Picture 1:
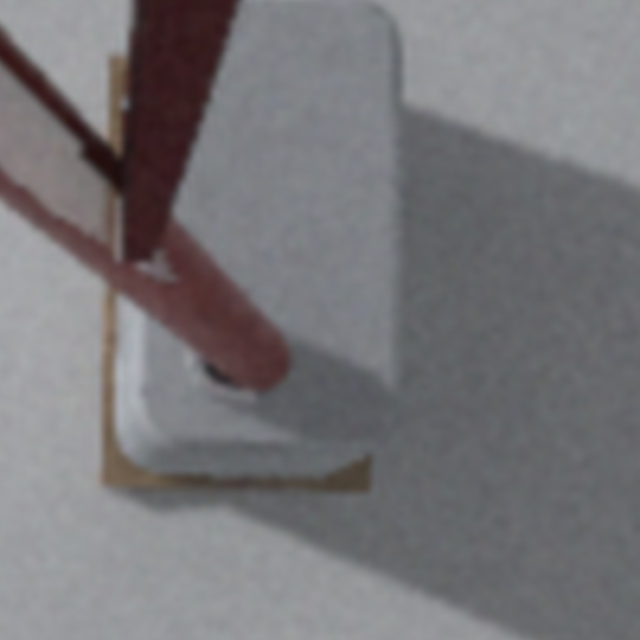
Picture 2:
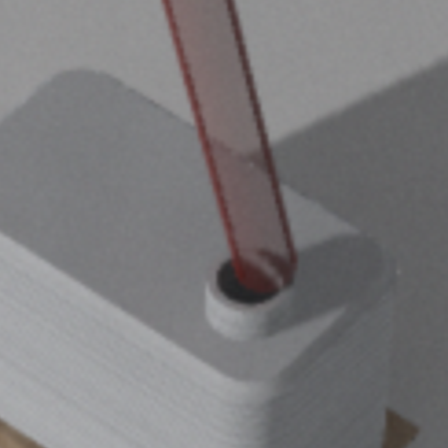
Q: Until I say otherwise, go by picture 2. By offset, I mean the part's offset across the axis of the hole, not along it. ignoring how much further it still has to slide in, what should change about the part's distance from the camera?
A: make it closer

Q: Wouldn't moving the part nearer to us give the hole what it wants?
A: Yes

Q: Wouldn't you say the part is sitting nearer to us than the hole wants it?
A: No

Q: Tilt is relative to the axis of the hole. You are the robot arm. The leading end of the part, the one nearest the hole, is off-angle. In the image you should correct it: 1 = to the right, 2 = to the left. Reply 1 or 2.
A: 2

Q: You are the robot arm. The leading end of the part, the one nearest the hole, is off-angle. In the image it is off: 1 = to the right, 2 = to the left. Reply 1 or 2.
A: 1

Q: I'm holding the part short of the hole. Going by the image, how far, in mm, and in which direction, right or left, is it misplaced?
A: 2.2 mm, right

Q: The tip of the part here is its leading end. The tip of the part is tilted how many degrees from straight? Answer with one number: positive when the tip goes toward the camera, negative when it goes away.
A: -12°

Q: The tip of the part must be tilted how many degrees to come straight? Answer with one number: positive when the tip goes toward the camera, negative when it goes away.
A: +12°

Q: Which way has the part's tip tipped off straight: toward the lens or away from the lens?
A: Away from the lens, by 12°.
